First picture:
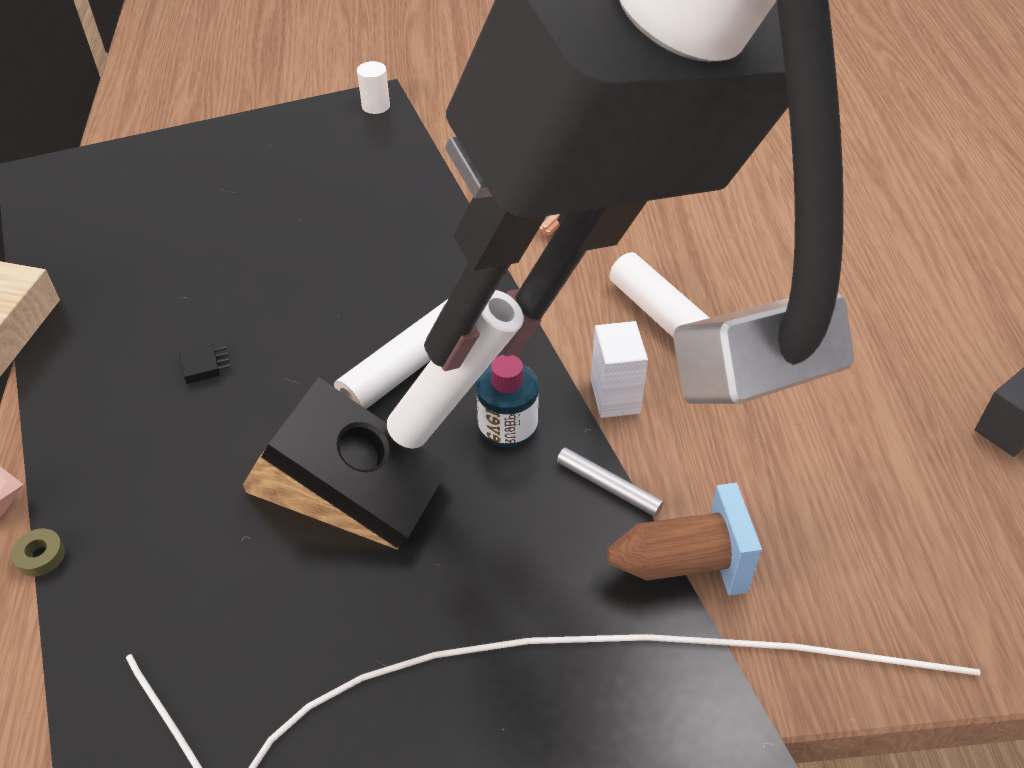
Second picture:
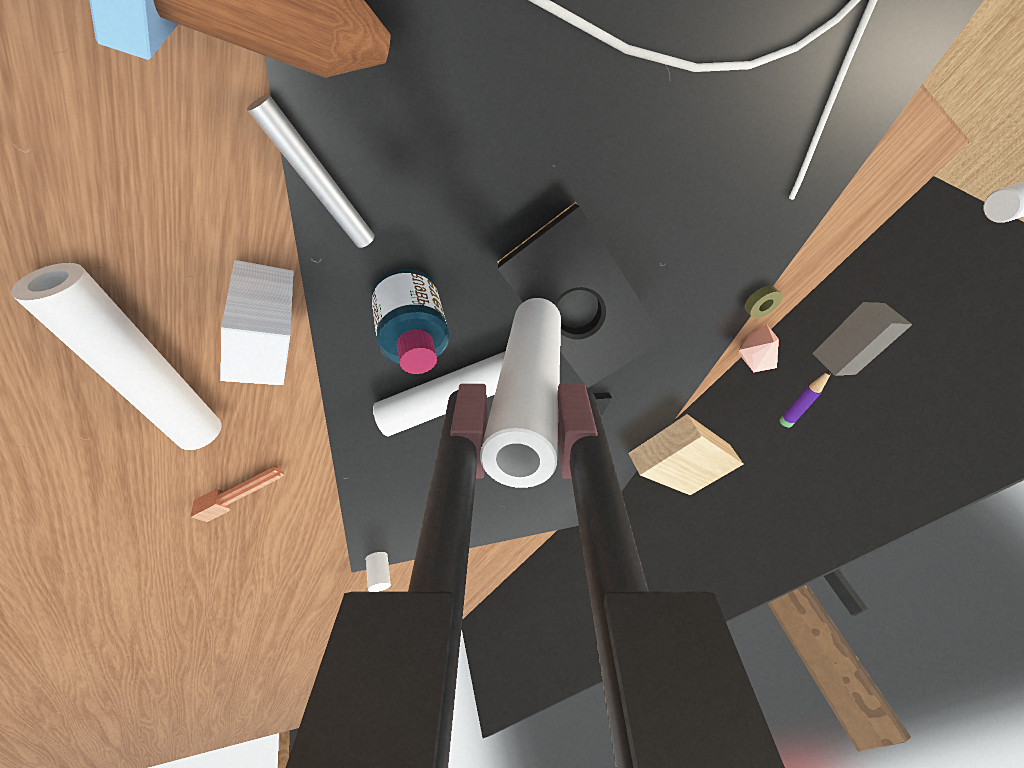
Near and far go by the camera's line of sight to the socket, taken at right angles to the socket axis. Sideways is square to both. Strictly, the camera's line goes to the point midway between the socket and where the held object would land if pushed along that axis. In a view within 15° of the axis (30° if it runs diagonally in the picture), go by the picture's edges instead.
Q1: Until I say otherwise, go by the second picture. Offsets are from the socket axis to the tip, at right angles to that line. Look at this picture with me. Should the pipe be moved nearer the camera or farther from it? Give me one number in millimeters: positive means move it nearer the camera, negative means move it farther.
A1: -6.7 mm
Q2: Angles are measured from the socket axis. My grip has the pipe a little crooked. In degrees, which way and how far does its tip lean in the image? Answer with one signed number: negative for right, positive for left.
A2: -7°
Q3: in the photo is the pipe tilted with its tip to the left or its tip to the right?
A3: right
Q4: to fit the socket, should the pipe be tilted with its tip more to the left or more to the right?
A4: left
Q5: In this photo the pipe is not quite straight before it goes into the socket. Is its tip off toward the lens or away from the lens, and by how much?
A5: Toward the lens, 3°
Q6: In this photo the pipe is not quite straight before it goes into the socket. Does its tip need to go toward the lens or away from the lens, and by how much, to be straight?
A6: Away from the lens, 3°
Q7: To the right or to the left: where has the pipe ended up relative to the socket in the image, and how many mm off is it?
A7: To the left, 20.4 mm
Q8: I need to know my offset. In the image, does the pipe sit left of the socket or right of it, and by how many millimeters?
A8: Left of it, 20.4 mm
